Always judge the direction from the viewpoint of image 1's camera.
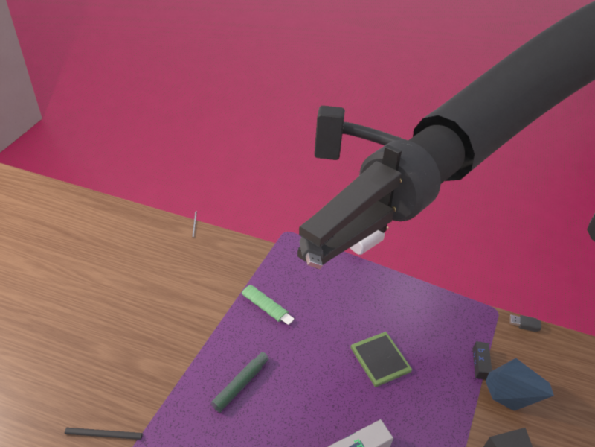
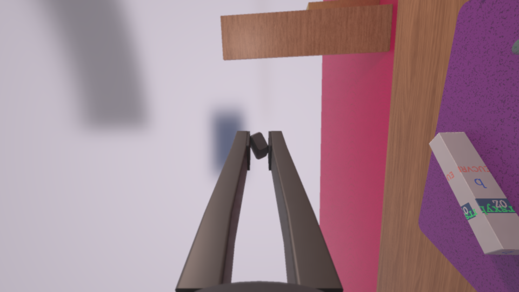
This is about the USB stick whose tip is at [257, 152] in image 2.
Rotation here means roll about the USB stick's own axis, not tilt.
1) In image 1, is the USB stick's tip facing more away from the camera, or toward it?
Toward
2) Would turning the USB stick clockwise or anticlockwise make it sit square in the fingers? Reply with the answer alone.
Anticlockwise
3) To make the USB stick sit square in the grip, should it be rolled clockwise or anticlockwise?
Anticlockwise
